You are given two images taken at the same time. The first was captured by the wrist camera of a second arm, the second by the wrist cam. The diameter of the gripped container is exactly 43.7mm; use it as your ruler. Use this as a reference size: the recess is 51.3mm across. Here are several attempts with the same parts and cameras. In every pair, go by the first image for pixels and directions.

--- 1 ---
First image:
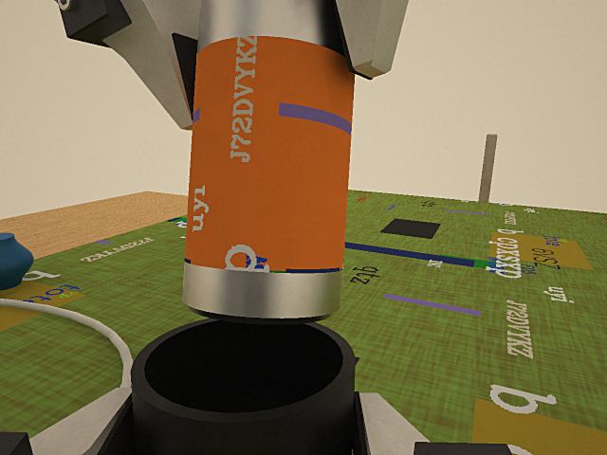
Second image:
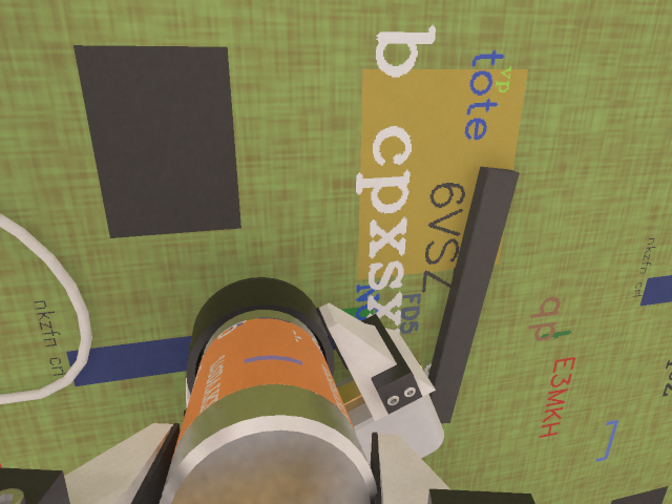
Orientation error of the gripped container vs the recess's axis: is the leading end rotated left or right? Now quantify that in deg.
Left, 4.1°
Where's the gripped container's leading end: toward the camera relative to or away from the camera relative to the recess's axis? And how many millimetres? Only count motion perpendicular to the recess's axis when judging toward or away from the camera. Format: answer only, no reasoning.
Away, 7.5 mm

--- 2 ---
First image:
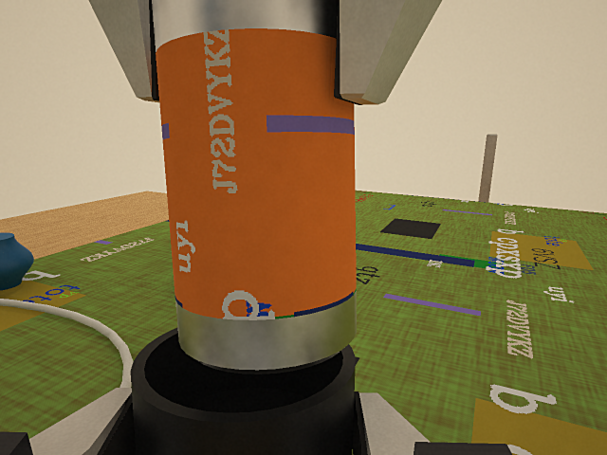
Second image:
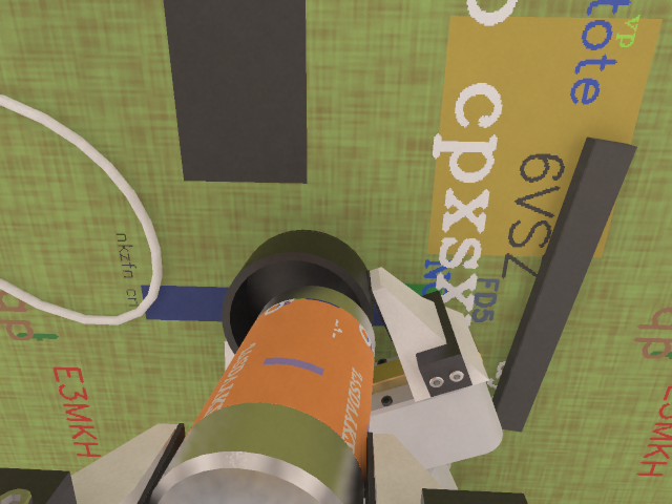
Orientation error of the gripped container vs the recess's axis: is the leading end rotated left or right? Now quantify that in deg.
Right, 2.1°
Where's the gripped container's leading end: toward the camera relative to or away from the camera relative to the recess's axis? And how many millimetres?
Toward, 5.4 mm

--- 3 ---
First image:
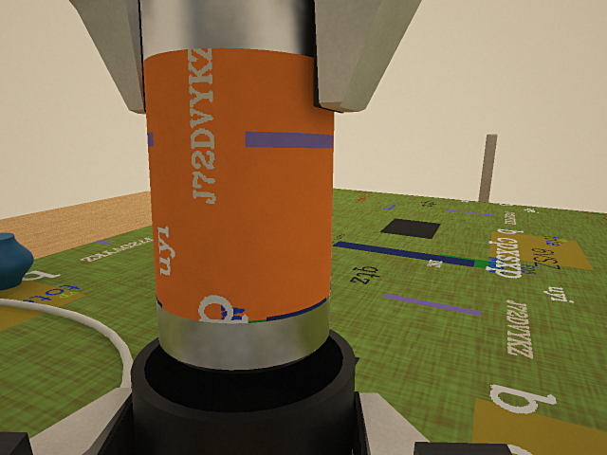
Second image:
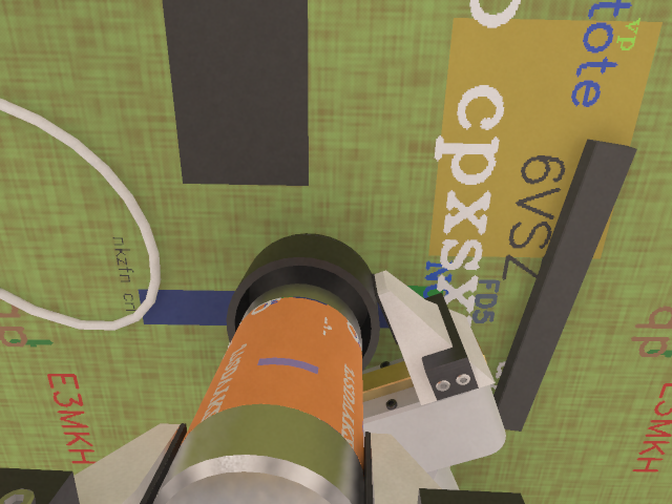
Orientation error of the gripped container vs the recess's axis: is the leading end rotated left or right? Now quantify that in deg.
0.0°
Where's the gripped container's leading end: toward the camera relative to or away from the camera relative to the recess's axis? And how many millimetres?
0.0 mm

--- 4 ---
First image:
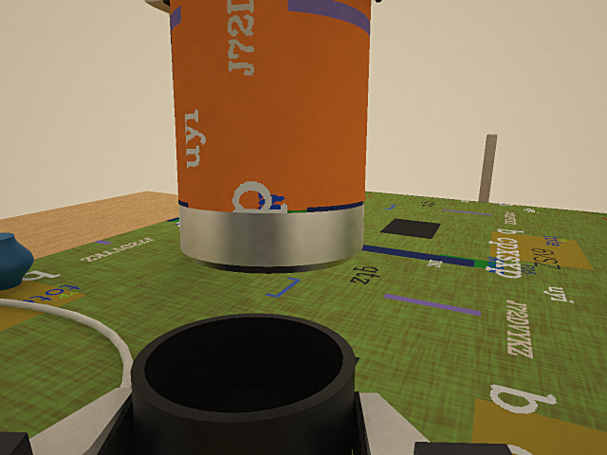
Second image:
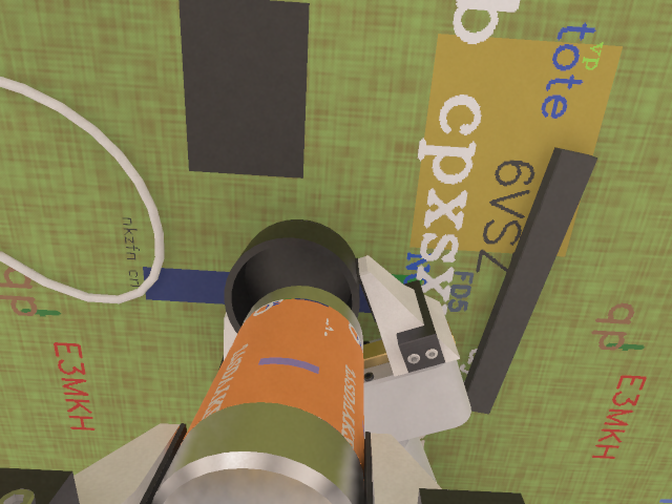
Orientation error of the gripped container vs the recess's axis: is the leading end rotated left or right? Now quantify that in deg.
0.0°
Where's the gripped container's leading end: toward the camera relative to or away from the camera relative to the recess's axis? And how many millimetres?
Toward, 4.2 mm

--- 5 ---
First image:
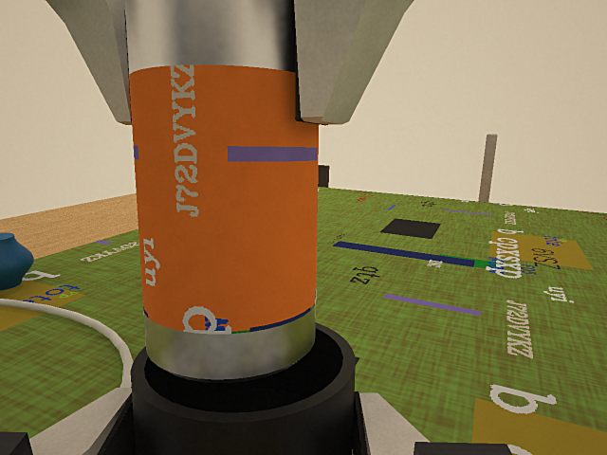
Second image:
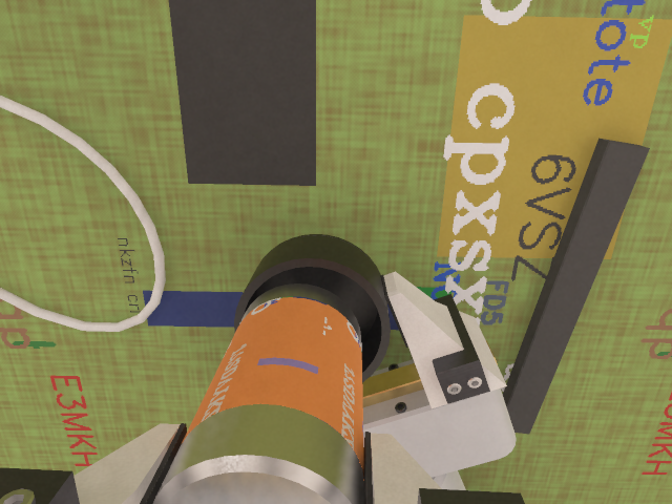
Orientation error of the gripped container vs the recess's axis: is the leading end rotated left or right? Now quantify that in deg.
0.0°
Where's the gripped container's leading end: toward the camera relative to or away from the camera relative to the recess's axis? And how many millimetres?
Away, 1.5 mm

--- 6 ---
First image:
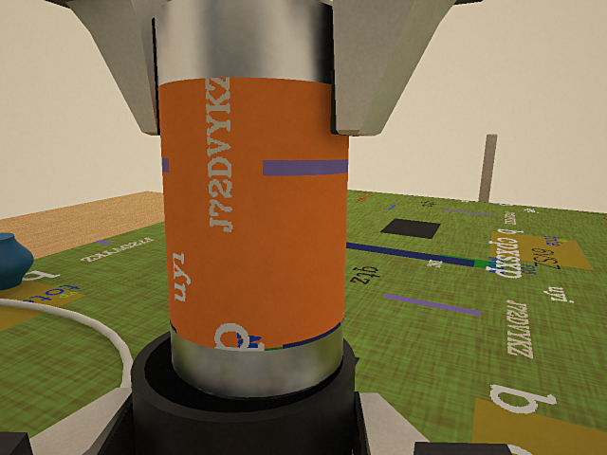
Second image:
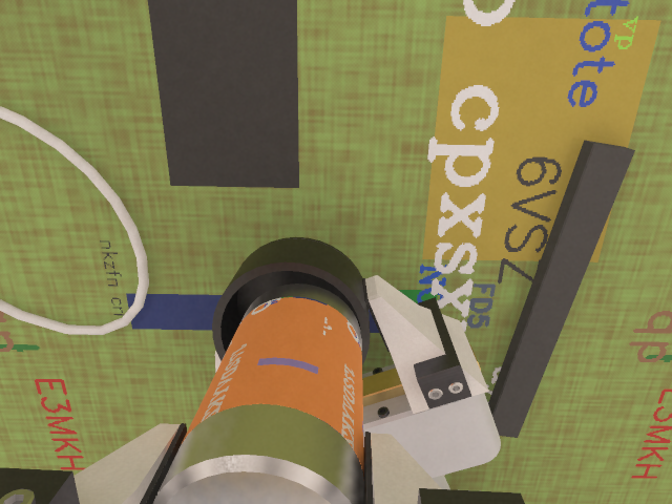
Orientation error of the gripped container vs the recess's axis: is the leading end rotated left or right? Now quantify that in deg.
0.0°
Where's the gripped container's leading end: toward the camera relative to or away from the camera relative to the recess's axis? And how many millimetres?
Toward, 2.0 mm
